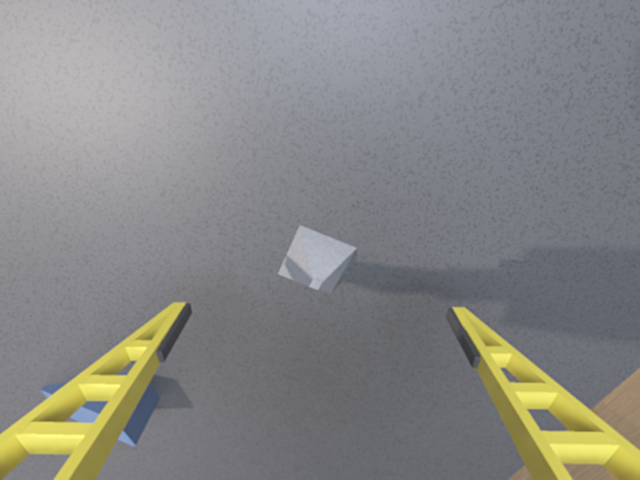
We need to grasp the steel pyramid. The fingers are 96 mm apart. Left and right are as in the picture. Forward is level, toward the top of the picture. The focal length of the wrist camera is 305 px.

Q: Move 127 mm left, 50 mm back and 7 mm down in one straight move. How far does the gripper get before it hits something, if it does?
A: All the way

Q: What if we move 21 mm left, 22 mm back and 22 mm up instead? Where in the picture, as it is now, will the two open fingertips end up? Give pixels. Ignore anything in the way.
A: (120, 399) and (397, 404)

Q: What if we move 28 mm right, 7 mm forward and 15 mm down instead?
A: (270, 270) and (503, 274)

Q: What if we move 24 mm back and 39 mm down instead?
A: (229, 295) and (411, 298)
